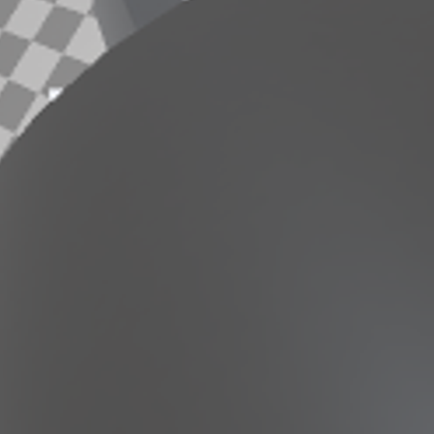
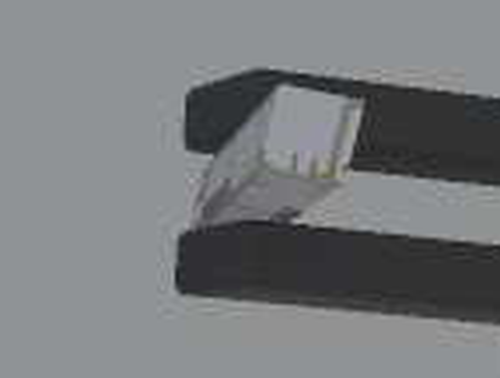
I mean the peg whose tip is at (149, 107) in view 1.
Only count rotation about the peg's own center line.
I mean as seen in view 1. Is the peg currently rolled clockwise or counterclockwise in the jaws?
Counterclockwise

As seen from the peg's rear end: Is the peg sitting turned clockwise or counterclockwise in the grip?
Counterclockwise

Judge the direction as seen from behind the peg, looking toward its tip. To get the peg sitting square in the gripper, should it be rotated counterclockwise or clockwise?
Clockwise

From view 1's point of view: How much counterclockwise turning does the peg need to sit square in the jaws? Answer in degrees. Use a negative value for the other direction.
-10.4
